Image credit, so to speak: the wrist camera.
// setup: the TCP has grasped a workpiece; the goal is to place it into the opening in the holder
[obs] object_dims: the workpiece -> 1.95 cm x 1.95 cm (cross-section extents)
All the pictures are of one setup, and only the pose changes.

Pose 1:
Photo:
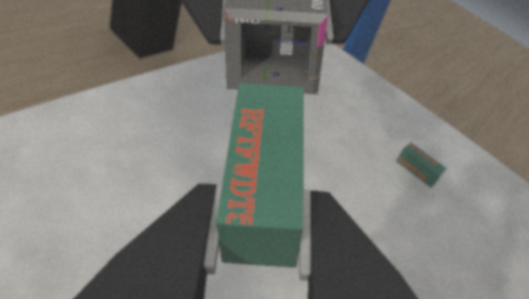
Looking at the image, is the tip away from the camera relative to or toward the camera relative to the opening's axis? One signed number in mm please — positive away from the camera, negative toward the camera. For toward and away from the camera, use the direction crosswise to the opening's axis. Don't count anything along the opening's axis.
0.0
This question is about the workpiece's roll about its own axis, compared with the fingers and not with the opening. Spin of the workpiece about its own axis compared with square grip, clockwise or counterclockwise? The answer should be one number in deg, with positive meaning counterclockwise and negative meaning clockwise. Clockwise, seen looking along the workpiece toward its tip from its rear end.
0
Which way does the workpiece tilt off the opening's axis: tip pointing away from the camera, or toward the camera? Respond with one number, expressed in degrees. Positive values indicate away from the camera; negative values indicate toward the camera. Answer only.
0
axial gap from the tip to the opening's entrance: 29.6 mm

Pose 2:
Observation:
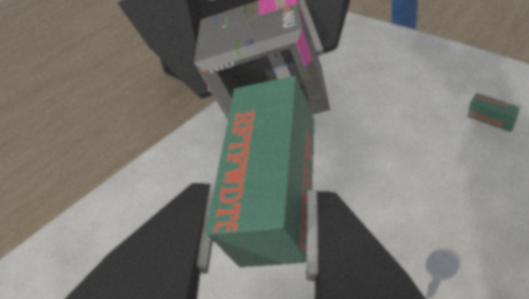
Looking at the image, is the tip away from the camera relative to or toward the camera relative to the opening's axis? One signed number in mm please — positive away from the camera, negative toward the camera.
-3.0
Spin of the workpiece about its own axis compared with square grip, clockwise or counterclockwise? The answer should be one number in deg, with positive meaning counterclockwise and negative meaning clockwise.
22
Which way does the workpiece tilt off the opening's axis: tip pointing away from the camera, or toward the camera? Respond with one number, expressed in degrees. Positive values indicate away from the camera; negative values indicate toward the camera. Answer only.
-2
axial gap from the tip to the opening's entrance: 11.4 mm

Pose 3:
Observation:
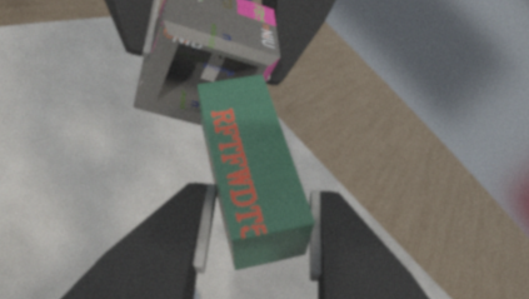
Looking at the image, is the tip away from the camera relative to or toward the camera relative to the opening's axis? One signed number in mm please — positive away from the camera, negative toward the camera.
3.1
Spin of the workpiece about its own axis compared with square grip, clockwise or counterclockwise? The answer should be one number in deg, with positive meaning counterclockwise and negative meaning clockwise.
-1
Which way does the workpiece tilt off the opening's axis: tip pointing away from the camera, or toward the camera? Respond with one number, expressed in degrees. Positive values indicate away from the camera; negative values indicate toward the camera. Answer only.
-3
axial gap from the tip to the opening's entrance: 3.7 mm
